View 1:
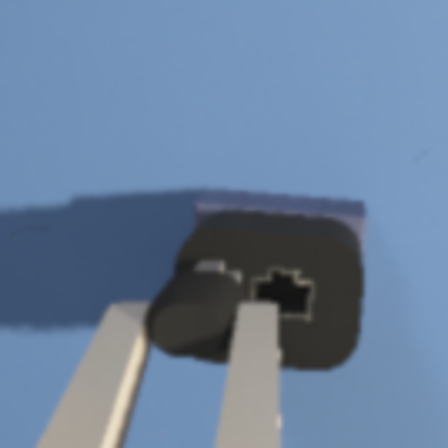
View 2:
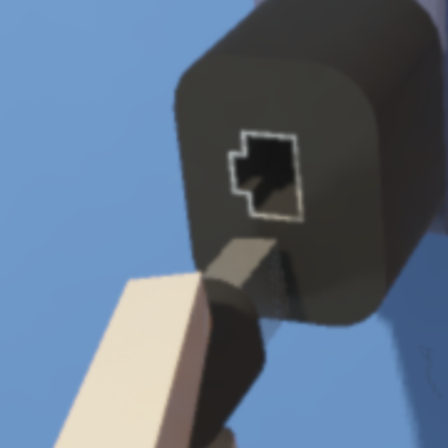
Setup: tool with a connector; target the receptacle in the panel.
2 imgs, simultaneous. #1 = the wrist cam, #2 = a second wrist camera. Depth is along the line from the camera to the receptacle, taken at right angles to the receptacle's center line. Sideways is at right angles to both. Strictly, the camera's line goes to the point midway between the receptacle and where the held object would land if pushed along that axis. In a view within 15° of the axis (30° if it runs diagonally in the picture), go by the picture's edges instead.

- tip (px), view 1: (213, 286)
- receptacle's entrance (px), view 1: (281, 298)
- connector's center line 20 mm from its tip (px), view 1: (200, 308)
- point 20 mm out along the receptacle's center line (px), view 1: (276, 321)
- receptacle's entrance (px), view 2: (272, 176)
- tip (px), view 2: (262, 274)
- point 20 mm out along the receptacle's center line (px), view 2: (213, 245)
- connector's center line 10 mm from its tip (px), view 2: (234, 310)
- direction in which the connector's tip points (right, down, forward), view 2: [0.30, -0.46, 0.83]
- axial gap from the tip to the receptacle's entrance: 0.0023 m
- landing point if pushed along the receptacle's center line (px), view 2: (268, 267)
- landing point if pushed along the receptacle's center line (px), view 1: (214, 283)

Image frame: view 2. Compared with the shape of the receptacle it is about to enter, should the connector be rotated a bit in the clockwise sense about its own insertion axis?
Yes

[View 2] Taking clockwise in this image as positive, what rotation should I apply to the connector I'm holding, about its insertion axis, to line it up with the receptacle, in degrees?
+5°

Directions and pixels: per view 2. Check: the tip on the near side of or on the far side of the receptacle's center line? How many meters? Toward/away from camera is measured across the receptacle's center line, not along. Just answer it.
far side, 0.0125 m

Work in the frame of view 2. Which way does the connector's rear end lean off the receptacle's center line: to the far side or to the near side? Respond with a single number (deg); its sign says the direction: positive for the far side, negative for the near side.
0
